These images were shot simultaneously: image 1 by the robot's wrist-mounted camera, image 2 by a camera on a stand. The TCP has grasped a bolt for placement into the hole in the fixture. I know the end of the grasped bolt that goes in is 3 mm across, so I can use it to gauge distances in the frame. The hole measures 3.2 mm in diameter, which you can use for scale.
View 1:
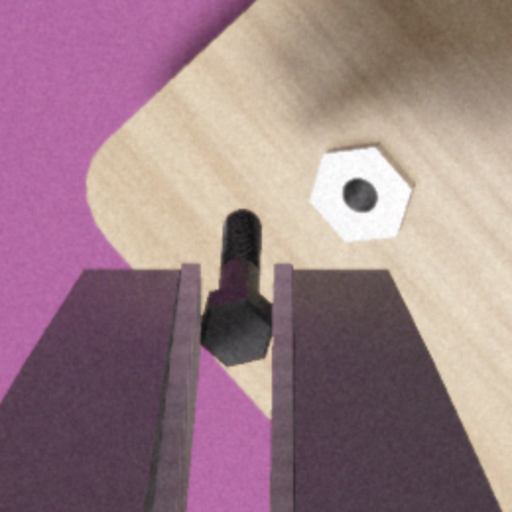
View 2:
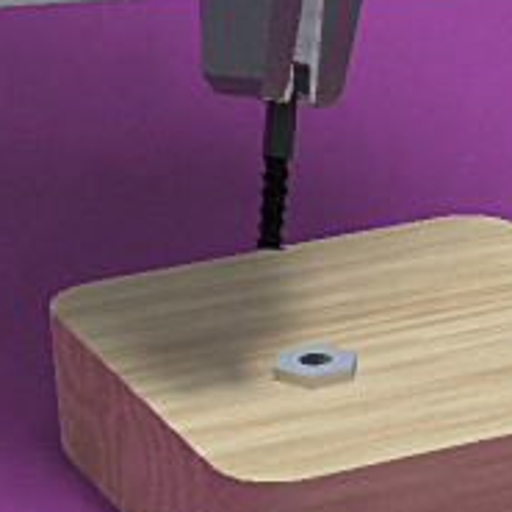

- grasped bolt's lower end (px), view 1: (242, 225)
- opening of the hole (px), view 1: (359, 195)
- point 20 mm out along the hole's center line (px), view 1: (273, 299)
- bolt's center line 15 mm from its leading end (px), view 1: (237, 318)
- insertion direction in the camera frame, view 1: [0.33, -0.41, 0.85]
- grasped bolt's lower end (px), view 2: (269, 249)
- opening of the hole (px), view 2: (315, 359)
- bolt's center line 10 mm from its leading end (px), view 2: (278, 141)
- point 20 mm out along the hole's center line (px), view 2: (305, 161)
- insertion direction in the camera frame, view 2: [0.01, 0.90, 0.44]
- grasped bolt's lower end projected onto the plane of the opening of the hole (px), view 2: (276, 377)
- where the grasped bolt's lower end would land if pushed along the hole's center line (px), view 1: (300, 164)
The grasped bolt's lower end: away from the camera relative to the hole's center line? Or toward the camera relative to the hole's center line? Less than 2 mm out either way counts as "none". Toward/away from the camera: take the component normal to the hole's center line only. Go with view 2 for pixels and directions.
toward
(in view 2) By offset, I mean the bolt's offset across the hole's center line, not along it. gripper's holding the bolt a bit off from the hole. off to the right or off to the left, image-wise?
to the left
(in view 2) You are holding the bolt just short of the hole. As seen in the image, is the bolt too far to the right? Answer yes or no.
No
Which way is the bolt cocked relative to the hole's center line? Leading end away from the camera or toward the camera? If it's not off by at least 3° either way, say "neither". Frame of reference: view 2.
toward
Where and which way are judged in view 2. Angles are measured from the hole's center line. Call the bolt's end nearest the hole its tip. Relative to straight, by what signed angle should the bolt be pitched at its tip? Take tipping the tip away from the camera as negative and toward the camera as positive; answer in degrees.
-19°
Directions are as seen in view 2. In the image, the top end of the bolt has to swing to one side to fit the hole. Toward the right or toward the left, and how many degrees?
Toward the left, 8°
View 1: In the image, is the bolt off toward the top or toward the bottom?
Top
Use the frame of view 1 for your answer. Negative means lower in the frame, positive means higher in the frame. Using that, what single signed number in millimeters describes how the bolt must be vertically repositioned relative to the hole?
-2 mm
